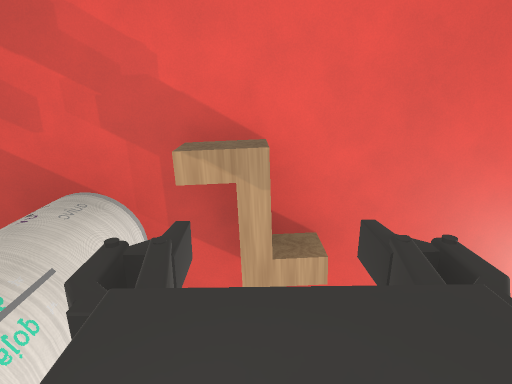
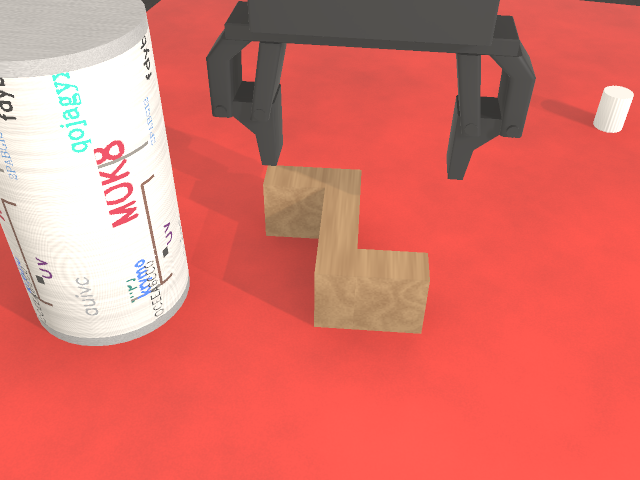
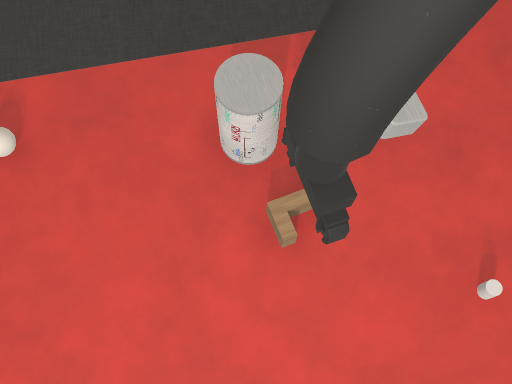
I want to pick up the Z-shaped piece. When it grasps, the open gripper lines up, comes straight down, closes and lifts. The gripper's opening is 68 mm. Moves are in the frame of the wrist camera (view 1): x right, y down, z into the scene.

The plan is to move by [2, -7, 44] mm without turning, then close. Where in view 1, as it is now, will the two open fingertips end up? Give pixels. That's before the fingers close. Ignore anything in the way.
[211, 215] and [336, 214]

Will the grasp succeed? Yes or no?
Yes

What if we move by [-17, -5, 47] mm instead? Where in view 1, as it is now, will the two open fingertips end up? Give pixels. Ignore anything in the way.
[178, 218] and [301, 217]
